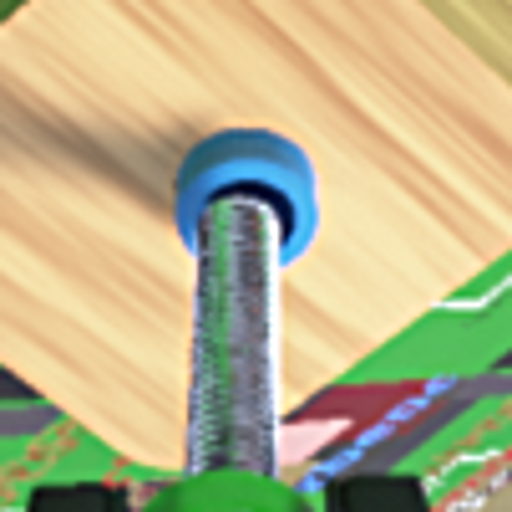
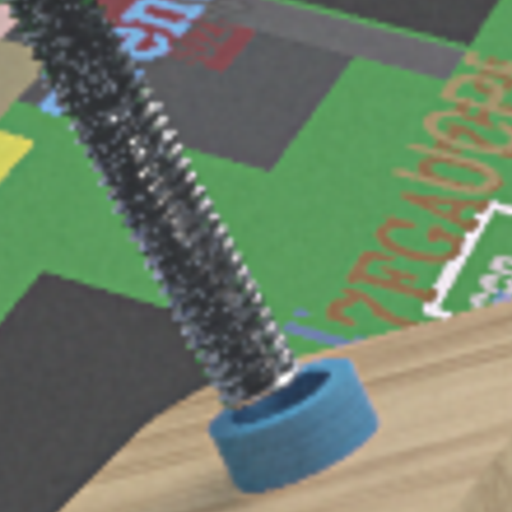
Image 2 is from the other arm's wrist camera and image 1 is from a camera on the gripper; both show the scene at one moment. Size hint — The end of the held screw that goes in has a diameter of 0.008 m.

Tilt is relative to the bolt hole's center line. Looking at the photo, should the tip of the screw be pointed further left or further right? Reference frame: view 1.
It should be pointed further left.
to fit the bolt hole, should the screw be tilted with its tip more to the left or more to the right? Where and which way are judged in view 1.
left
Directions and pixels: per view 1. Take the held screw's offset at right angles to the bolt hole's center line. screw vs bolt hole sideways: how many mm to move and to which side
0.9 mm, right
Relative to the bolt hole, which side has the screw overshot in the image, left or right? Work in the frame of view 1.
Left
